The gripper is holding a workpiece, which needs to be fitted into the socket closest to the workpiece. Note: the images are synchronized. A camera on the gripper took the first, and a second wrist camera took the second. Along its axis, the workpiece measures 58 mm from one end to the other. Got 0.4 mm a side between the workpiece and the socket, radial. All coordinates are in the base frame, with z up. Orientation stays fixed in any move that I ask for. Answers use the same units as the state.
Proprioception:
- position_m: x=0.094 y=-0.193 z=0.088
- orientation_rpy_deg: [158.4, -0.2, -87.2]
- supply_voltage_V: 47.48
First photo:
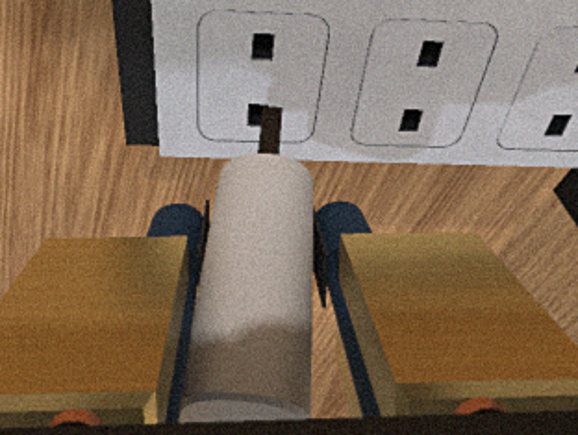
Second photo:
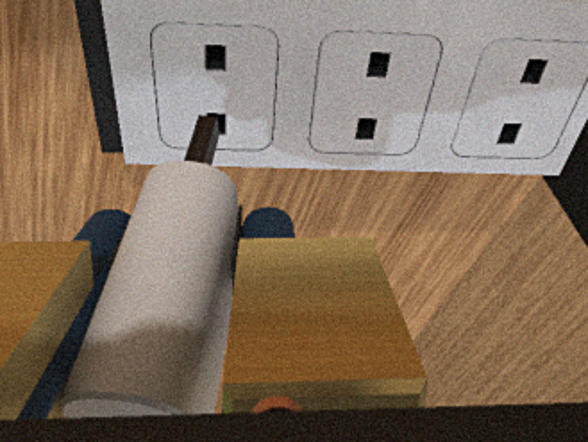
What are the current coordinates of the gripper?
x=0.094 y=-0.193 z=0.088

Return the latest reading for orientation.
[158.4, -0.2, -87.2]

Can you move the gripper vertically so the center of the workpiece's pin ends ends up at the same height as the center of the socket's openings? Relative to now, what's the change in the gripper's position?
x=0.000 y=0.000 z=-0.028

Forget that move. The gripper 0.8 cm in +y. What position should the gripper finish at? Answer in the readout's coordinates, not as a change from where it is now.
x=0.094 y=-0.185 z=0.088
